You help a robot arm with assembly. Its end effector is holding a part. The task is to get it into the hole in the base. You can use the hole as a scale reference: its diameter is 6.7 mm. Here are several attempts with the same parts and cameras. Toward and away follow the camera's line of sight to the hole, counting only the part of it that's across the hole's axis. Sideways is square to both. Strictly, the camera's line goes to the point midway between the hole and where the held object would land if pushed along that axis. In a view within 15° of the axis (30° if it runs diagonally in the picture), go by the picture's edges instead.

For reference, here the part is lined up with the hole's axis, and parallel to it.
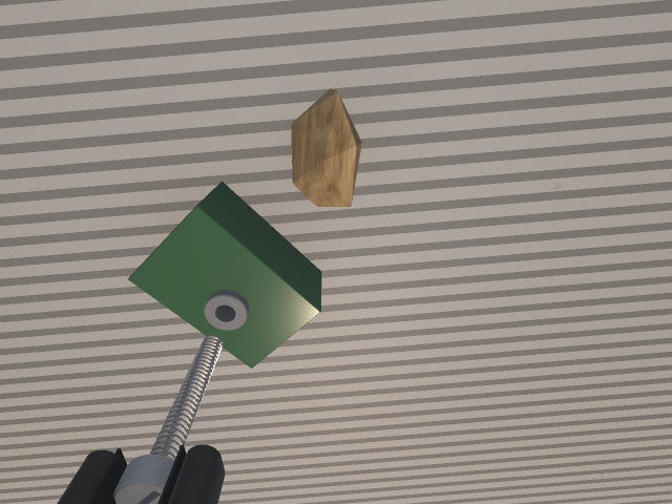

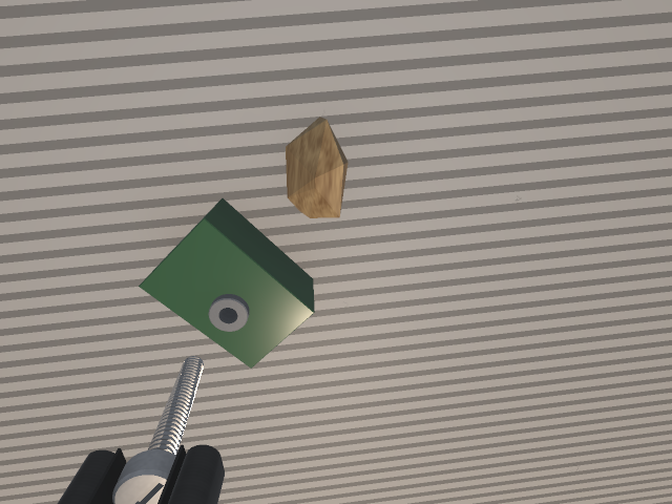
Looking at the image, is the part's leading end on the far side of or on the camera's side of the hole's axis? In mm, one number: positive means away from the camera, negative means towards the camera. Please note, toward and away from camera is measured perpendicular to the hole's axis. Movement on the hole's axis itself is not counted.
2.4
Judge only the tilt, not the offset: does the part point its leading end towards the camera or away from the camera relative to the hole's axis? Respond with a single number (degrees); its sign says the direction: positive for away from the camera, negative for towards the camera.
9
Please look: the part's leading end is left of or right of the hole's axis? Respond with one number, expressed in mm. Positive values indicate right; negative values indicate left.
-4.4
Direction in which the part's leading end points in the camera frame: [-0.18, -0.25, 0.95]
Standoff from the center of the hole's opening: 26.4 mm

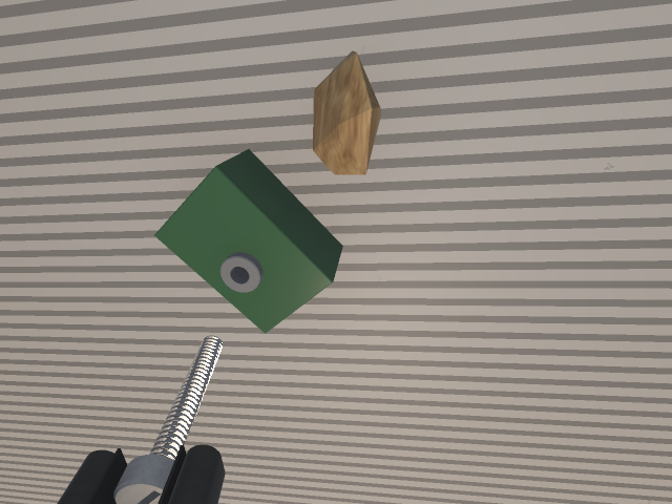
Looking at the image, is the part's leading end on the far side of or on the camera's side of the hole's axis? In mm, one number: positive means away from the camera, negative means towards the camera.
7.6
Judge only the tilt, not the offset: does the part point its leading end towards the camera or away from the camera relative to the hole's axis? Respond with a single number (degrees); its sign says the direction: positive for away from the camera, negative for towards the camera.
6
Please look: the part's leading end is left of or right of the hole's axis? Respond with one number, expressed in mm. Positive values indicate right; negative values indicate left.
5.3
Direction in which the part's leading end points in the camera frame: [-0.03, -0.42, 0.91]
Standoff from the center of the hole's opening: 23.8 mm

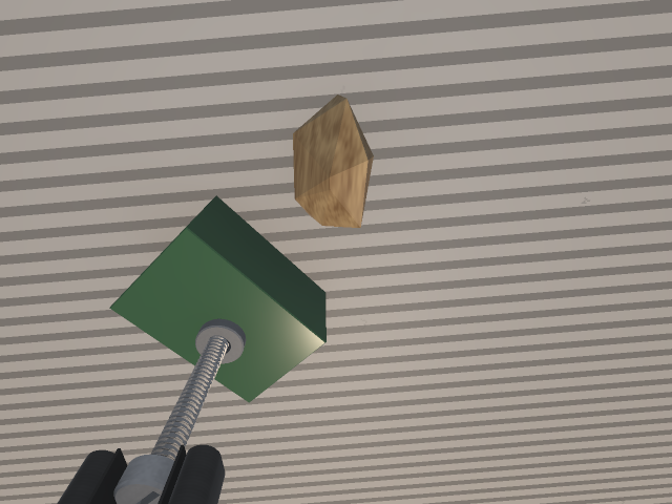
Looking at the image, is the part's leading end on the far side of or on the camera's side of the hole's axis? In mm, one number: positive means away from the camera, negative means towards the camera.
-1.2
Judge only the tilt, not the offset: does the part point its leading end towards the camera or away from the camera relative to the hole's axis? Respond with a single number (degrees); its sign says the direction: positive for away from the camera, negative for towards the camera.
-1
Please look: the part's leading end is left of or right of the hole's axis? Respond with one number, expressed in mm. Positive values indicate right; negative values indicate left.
-0.5
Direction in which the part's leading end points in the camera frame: [0.01, -0.42, 0.91]
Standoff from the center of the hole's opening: 0.3 mm

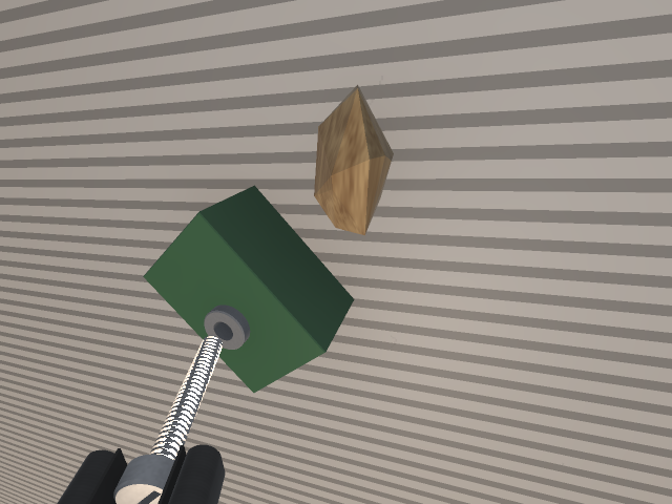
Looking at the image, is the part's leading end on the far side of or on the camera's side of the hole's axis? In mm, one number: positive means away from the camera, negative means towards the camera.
1.2
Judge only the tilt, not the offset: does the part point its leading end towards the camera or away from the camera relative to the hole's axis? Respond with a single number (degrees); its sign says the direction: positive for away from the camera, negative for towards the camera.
14
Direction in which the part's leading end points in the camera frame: [-0.03, -0.42, 0.91]
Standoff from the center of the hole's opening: 4.6 mm

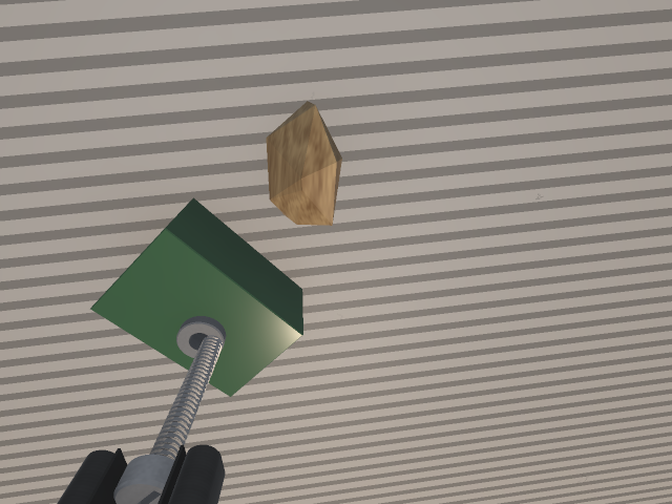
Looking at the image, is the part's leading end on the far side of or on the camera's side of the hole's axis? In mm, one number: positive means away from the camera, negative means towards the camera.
-4.8
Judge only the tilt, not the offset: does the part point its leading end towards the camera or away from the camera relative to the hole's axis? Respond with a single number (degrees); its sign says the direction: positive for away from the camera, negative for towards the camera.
-2
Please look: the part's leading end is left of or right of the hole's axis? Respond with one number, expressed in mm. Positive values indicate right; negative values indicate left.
3.6
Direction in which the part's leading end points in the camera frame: [-0.03, -0.42, 0.91]
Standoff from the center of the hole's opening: 4.8 mm

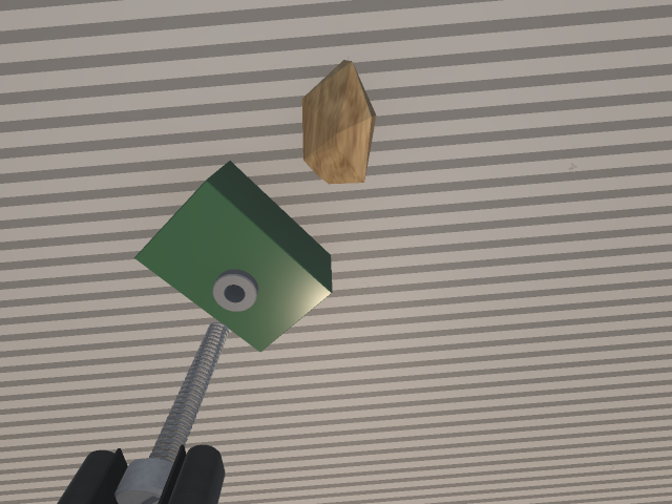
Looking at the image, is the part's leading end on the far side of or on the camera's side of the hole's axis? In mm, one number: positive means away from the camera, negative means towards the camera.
2.8
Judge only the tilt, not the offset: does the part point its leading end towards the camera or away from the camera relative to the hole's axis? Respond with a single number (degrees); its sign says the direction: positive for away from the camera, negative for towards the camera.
-8
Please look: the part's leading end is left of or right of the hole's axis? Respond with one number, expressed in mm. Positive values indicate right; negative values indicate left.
-0.1
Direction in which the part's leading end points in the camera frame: [0.03, -0.54, 0.84]
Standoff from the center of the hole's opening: 15.2 mm

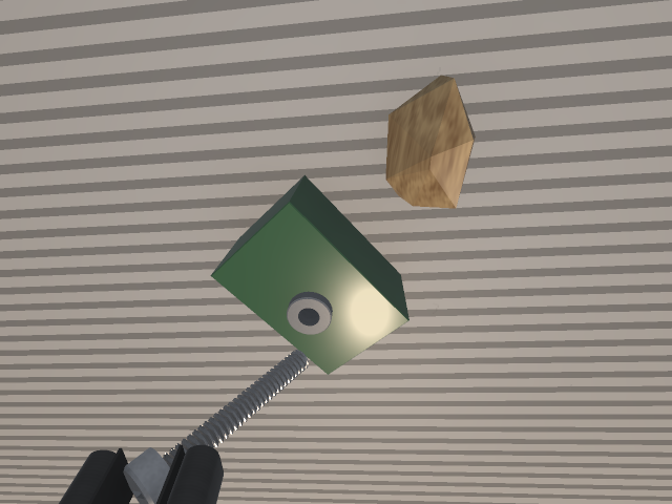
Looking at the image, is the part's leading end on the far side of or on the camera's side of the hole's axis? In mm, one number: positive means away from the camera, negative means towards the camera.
1.8
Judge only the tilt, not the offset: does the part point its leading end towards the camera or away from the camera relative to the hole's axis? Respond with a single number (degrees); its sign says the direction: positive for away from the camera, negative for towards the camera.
-8
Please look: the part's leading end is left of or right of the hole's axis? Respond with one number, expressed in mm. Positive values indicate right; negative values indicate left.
0.4
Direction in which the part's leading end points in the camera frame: [0.60, -0.35, 0.71]
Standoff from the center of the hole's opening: 16.3 mm
